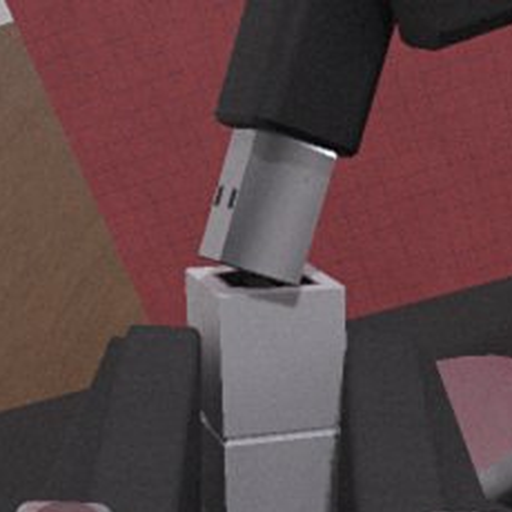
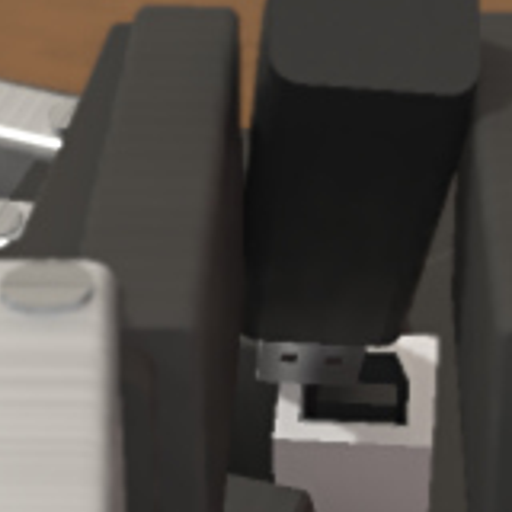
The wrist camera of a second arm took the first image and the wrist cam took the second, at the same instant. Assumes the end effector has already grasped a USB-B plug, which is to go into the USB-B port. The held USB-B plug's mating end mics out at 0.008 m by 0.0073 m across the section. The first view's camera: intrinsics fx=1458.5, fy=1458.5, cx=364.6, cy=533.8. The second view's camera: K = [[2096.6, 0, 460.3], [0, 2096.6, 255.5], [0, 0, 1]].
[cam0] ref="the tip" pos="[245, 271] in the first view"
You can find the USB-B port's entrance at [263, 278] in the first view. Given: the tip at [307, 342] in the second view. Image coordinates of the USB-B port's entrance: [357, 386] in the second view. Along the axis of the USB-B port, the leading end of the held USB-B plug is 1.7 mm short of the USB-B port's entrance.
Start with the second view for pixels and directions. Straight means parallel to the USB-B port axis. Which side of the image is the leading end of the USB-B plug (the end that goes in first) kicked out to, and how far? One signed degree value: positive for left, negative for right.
5°
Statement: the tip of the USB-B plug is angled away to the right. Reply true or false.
false
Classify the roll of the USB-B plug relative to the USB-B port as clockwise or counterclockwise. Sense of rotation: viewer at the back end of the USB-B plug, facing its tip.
counterclockwise
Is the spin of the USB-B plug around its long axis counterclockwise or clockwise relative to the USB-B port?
counterclockwise
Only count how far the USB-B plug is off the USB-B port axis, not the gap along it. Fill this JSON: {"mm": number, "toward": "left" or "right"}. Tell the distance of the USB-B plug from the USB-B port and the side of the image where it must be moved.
{"mm": 4.1, "toward": "right"}
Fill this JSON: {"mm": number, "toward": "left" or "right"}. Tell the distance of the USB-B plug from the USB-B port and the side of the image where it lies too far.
{"mm": 4.1, "toward": "left"}
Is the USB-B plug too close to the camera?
No.
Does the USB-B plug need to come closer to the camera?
Yes.
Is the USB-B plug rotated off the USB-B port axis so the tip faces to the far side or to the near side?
far side
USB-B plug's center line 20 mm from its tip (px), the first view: [308, 49]
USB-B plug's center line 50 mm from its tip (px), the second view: [372, 36]
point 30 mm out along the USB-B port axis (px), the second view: [363, 107]
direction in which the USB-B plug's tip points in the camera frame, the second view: [-0.14, 0.41, 0.90]
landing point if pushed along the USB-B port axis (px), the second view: [307, 356]
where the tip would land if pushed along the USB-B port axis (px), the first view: [245, 290]
